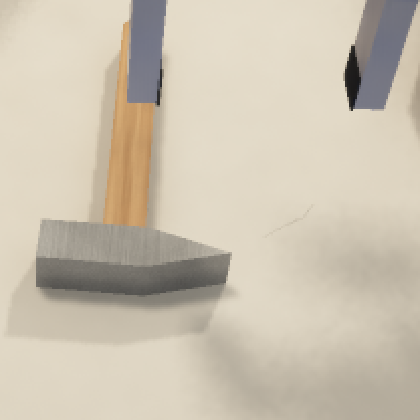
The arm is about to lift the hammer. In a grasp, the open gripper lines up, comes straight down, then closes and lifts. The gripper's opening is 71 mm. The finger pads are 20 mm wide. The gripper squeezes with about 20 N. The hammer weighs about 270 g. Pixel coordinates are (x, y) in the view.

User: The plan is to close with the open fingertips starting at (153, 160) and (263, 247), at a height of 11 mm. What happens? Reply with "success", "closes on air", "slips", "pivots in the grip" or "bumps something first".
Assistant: bumps something first
